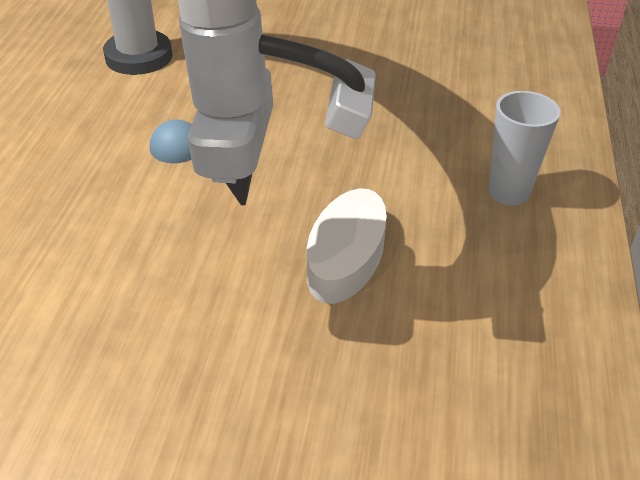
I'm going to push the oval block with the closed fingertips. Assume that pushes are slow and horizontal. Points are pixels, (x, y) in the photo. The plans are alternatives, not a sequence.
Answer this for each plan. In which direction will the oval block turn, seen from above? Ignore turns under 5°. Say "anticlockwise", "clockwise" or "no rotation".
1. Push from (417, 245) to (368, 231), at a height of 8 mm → anticlockwise
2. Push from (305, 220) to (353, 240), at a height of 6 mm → clockwise
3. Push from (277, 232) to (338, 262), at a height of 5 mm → anticlockwise
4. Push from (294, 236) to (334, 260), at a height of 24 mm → anticlockwise
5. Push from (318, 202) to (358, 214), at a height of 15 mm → clockwise
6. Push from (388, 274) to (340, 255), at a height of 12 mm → clockwise
